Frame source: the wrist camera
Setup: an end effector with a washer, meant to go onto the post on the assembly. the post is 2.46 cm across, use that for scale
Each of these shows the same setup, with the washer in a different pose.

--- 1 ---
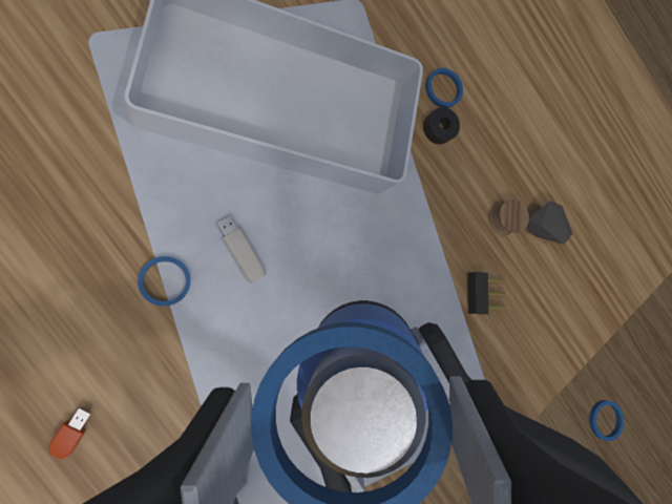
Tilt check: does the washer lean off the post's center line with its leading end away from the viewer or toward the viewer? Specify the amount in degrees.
0°
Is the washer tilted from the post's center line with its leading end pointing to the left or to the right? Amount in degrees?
0°
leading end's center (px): [351, 416]
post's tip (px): [363, 420]

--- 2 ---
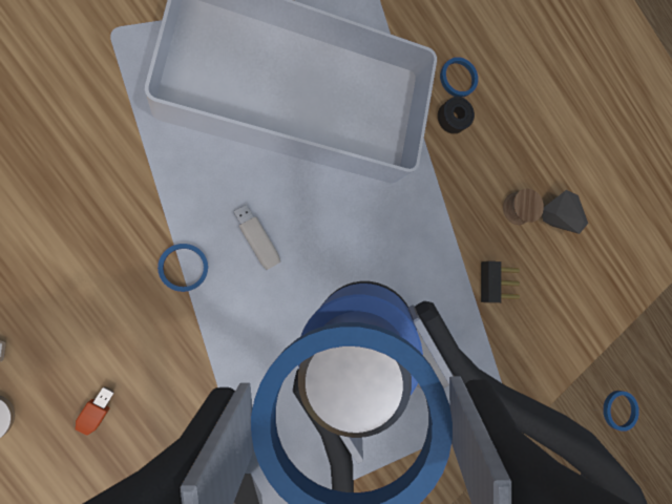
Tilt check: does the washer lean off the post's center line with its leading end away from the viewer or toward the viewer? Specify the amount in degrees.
2° away
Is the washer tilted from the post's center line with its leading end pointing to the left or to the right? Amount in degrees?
2° left
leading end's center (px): [351, 416]
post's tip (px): [353, 384]

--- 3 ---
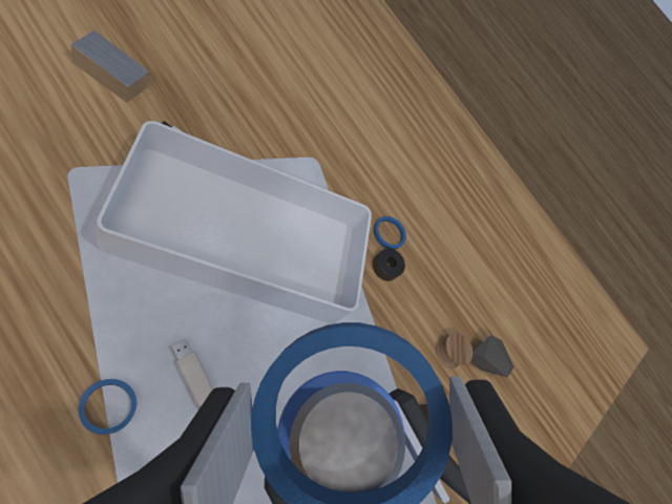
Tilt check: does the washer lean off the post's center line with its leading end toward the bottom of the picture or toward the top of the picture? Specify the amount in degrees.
18° up
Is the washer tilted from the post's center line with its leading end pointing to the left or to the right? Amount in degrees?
7° right
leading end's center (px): [351, 416]
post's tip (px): [348, 443]

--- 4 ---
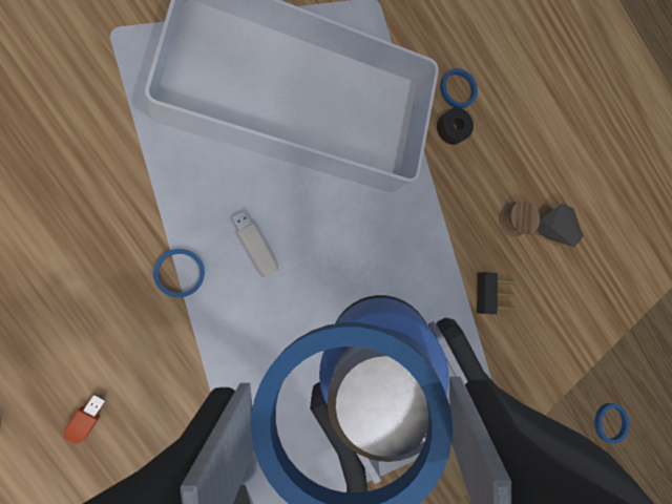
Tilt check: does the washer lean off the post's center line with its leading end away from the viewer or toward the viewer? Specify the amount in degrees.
1° away
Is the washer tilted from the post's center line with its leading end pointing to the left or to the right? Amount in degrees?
1° left
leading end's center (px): [351, 416]
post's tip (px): [386, 406]

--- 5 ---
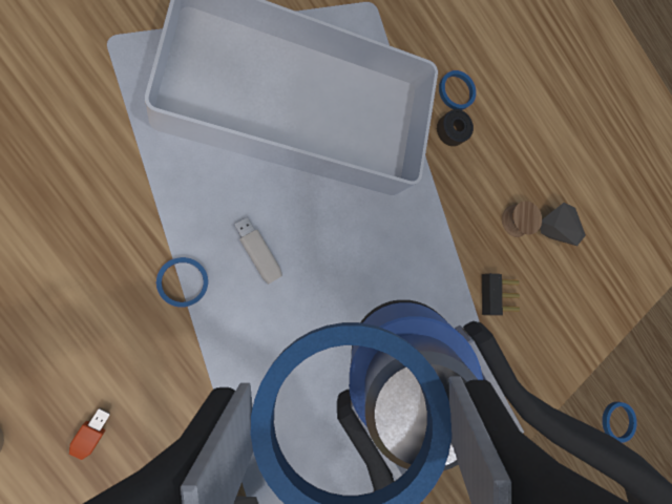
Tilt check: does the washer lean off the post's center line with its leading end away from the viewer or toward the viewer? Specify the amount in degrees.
2° away
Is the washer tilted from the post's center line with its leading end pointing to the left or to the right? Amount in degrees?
4° left
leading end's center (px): [350, 417]
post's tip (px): [427, 415]
